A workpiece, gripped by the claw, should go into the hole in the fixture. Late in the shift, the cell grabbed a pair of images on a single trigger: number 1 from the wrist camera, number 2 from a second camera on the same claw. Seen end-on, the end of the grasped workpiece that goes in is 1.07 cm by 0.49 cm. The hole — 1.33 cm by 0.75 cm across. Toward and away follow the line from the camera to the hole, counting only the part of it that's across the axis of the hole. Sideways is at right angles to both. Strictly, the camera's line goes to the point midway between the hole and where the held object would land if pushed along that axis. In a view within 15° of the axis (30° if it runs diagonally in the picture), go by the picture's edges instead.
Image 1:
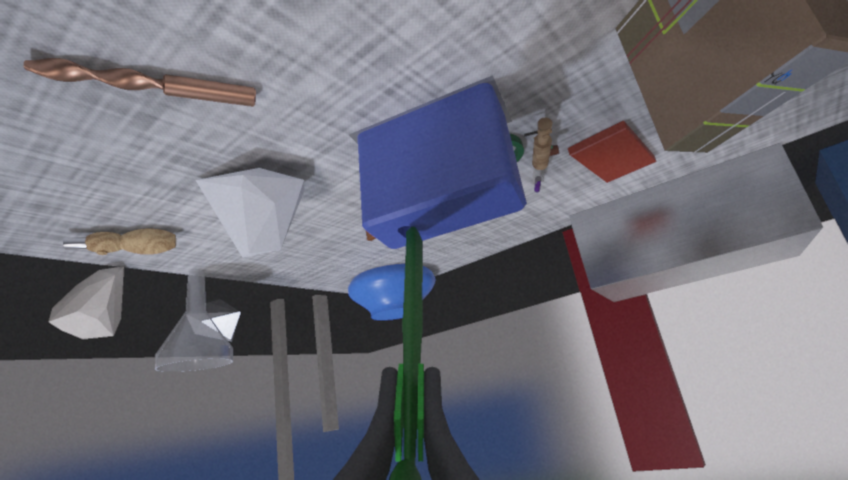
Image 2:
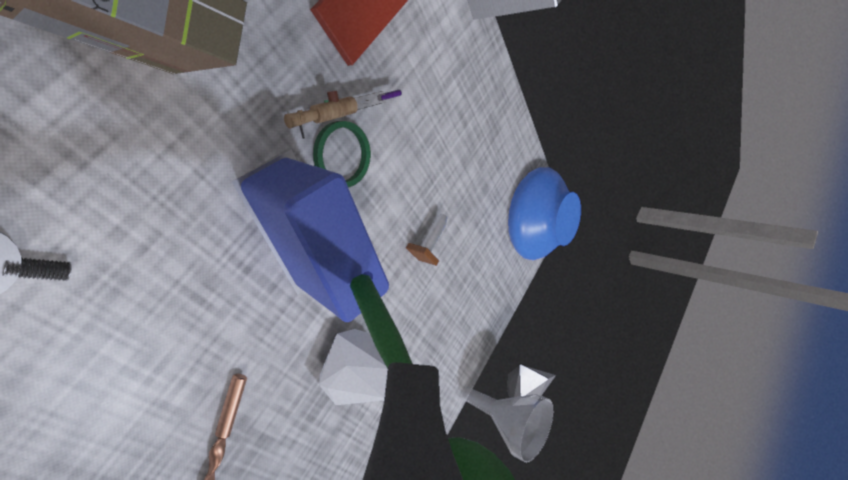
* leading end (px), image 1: [414, 231]
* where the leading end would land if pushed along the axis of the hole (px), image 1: [414, 228]
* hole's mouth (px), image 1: [408, 232]
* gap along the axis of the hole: 1.3 mm
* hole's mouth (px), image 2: [362, 281]
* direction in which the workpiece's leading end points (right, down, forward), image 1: [0.00, -0.69, 0.73]
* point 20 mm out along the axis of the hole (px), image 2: [385, 296]
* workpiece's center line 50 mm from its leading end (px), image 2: [387, 339]
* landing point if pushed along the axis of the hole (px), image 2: [357, 277]

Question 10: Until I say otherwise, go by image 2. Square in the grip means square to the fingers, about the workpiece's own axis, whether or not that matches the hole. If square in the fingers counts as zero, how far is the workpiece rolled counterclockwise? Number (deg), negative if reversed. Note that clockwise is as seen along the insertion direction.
26
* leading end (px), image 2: [358, 278]

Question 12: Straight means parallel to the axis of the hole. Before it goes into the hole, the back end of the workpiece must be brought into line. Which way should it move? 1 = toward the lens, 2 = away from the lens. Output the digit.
2

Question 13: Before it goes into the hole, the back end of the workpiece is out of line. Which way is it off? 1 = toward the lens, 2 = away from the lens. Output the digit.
1
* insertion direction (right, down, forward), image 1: [-0.11, -0.88, 0.46]
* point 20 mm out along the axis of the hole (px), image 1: [412, 271]

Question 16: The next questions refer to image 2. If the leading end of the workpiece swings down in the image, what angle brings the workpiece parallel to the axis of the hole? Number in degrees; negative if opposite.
17

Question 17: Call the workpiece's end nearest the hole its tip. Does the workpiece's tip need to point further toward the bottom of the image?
Yes

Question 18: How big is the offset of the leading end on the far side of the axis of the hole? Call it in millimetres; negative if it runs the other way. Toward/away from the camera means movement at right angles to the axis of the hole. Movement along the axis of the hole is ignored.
-4.1

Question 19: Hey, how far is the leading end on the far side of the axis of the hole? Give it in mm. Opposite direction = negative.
-4.1

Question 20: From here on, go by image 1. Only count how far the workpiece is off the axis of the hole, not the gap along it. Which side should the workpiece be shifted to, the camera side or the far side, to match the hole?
The far side, 2.8 mm.

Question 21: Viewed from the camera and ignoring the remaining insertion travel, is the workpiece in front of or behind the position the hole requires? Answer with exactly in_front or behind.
in_front
